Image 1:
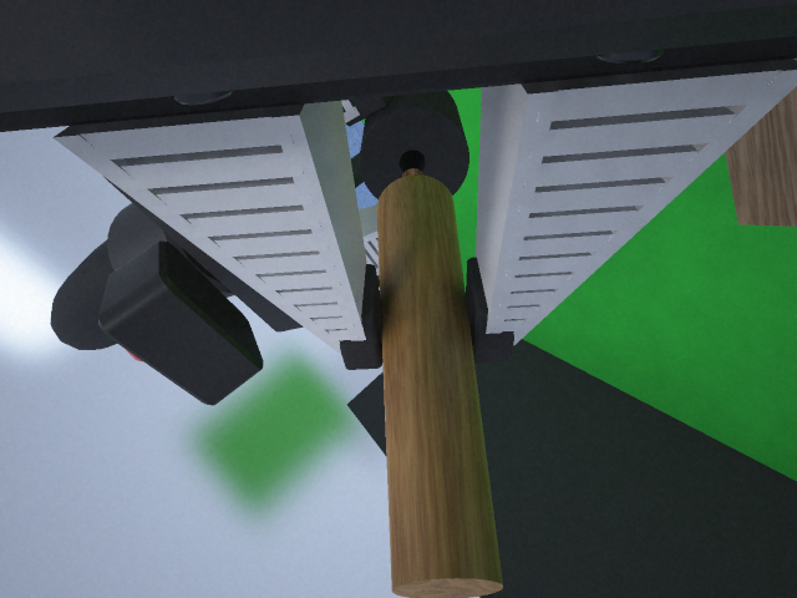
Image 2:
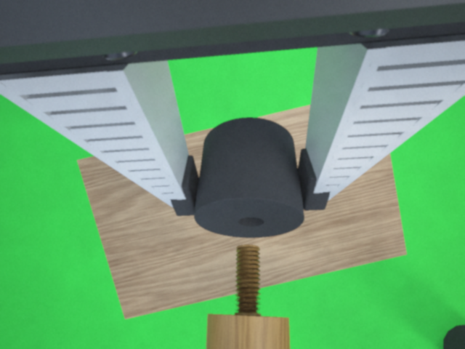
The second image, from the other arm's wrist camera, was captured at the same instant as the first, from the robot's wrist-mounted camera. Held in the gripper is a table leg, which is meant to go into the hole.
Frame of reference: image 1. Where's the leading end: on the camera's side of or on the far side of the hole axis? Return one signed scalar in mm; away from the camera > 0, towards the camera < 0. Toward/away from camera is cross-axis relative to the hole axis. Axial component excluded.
1.2
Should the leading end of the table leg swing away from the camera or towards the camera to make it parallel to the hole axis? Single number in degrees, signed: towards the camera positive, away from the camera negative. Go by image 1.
0
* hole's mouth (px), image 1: (412, 162)
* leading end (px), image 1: (412, 178)
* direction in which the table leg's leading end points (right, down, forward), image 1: [-0.02, -0.71, 0.71]
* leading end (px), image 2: (248, 247)
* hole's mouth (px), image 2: (251, 222)
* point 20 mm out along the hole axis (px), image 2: (251, 285)
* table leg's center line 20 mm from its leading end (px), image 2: (247, 319)
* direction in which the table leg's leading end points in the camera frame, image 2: [0.04, -0.86, 0.51]
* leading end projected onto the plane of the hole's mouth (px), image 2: (248, 221)
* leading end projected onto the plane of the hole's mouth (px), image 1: (412, 166)
